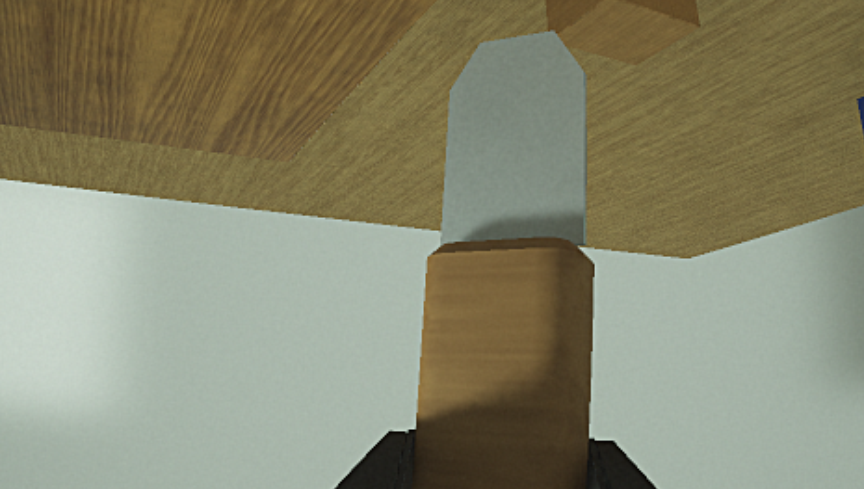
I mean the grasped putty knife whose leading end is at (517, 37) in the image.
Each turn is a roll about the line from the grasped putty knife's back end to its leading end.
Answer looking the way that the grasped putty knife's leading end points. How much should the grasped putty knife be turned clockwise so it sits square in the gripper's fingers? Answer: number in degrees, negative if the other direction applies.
24
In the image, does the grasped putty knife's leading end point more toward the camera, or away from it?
Away
